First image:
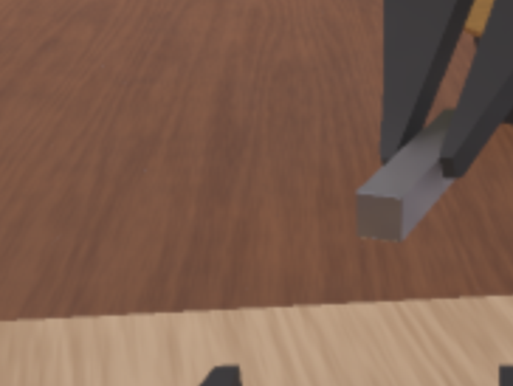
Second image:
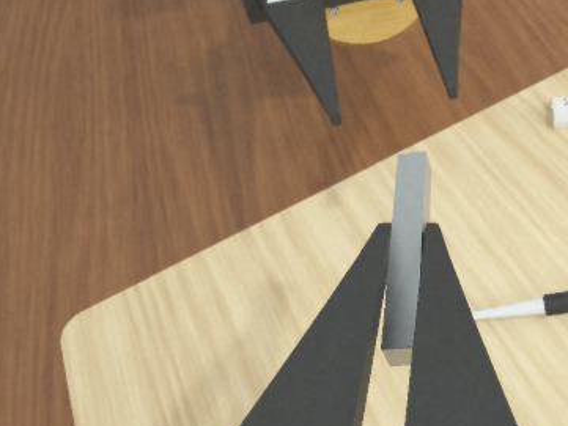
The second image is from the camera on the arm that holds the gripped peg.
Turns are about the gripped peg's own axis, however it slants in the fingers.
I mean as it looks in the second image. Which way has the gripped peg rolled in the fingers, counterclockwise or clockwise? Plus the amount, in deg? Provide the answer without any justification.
9 deg counterclockwise
